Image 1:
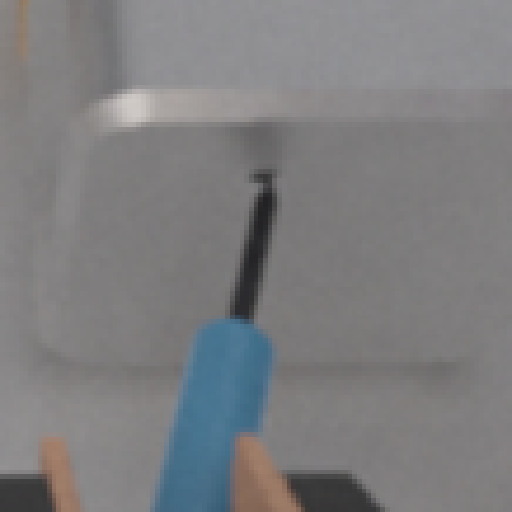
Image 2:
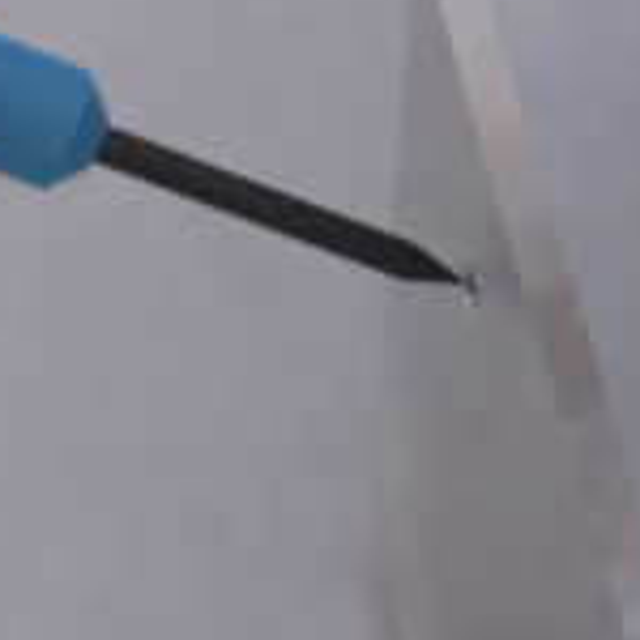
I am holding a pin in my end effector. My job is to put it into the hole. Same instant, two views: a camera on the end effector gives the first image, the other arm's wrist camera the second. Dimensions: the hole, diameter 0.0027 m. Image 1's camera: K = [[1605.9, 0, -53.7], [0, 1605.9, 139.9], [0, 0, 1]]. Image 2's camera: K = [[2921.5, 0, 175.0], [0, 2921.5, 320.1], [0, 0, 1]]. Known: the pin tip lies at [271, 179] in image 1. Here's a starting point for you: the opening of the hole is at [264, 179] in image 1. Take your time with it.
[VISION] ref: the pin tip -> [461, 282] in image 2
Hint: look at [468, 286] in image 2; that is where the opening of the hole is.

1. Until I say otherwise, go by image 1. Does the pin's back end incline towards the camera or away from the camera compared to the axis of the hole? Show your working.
If it were straight, the pin would be seen about 63° from end-on
It's seen about 38° from end-on
Its back end leans 63 - 38 = 25° towards the camera, so its leading end points away from the camera
Final answer: Towards
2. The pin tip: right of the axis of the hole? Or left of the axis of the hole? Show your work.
Leading end at [271, 179], hole at [264, 179]
Gap along the axis ≈ 0.6 mm
Pushed straight in, it lands at [270, 174]
Its miss has a component of 7.0 px right
Scale that way ≈ 11.04 px/mm
Offset = 7.0 / 11.04 = 0.6 mm
Final answer: Right
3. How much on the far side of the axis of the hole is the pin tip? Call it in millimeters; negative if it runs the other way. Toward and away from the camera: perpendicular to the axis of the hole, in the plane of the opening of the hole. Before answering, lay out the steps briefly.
Image 1: leading end at [271, 179], hole at [264, 179]
Image 2: leading end at [461, 282], hole at [468, 286]
Let g be the gap along the axis, d the offset away from image 1's camera, and s the offset to the right in image 1
s ≈ 0.6 mm
In image 1 it looks 0.1 mm out along the axis: 0.89 g + 0.46 d = 0.1
In image 2 it looks -0.3 mm across the axis (down is positive): 0.77 d + 0.64 s = -0.3
Solving: g = 0.6 mm, d = -0.9 mm
Final answer: -0.9
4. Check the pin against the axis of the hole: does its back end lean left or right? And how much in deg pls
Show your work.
Leading end at [271, 179]
30 mm back along its center line: [219, 413]
If it were straight, that would be at [311, 499]
The difference has a component of 77.3 px left
At about 12.67 px/mm, that's 77.3 / 12.67 = 6.1 mm
Its back end leans asin(6.1 / 30) = 12° that way, so its leading end points right
Final answer: 12° left
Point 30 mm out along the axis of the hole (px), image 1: [302, 497]
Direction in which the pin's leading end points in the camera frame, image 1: [0.29, -0.59, 0.76]
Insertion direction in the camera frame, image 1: [-0.01, -0.87, 0.49]
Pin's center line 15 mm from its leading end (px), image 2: [205, 183]
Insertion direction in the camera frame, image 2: [0.99, -0.13, 0.09]
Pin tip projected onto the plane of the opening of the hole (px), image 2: [471, 281]
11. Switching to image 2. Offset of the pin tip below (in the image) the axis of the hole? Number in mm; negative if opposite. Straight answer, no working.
-0.3
